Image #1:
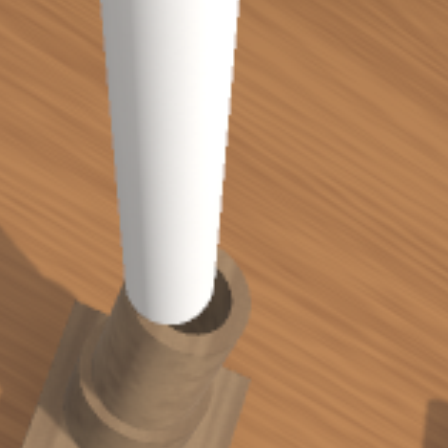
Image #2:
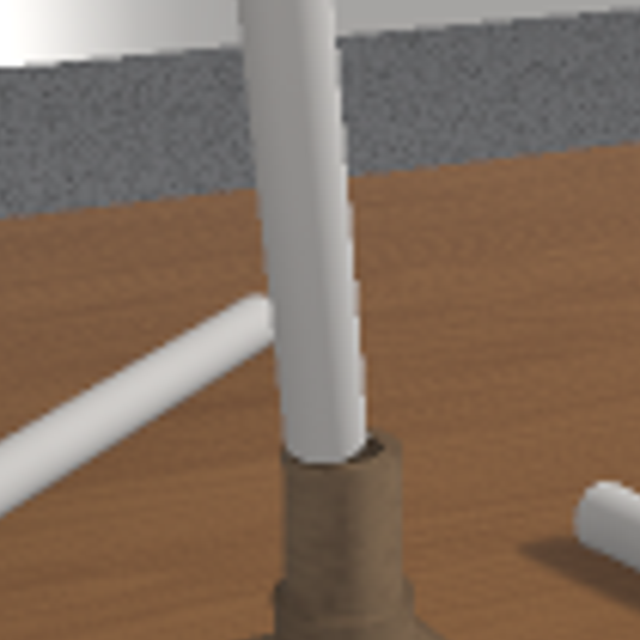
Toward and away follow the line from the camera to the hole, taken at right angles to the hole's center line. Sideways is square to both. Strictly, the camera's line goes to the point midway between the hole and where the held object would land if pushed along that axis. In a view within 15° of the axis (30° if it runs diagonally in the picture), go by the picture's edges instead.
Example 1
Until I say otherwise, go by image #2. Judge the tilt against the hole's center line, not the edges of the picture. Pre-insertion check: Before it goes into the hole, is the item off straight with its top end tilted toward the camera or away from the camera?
Its top end is tilted 18.4° toward the camera.
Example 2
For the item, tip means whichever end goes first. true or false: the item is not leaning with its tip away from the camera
false
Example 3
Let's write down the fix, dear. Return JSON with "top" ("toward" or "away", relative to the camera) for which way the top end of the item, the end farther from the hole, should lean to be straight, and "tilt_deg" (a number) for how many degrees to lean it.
{"top": "away", "tilt_deg": 18.4}
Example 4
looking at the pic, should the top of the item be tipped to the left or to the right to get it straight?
right
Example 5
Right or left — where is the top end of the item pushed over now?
It is pushed over to the left.
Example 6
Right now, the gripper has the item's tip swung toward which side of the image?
Right
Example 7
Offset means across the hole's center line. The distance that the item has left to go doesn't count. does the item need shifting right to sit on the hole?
yes
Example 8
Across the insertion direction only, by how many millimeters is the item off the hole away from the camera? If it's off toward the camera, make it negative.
-3 mm
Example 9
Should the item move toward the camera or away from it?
away
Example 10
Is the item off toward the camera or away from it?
toward
